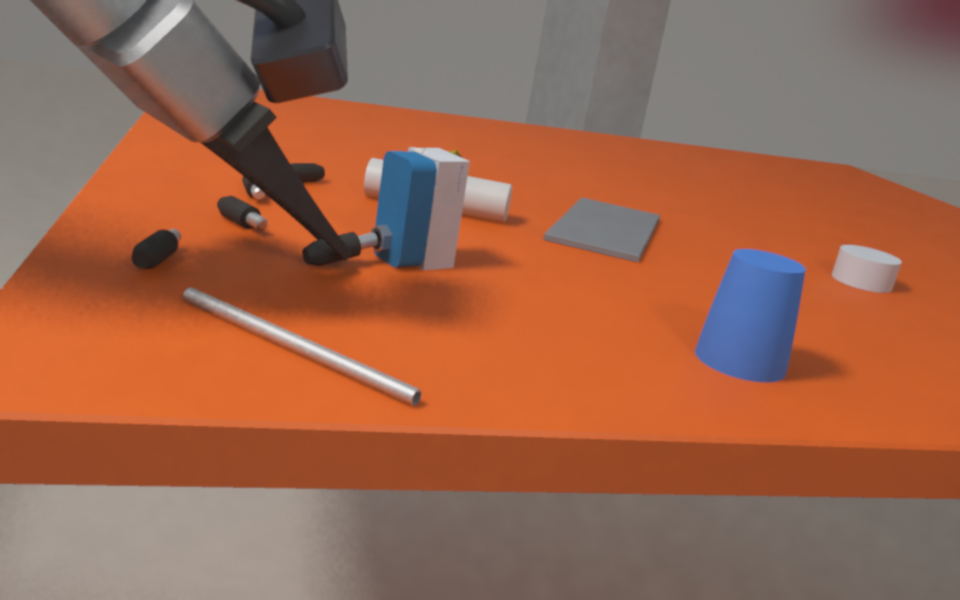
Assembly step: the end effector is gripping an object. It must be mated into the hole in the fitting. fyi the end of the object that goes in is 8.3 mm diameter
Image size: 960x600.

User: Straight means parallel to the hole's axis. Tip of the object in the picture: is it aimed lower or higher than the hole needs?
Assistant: higher

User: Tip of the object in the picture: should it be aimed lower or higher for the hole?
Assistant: lower

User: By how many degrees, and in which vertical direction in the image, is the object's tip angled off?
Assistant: 10° up

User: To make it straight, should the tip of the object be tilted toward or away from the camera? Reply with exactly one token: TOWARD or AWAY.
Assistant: AWAY
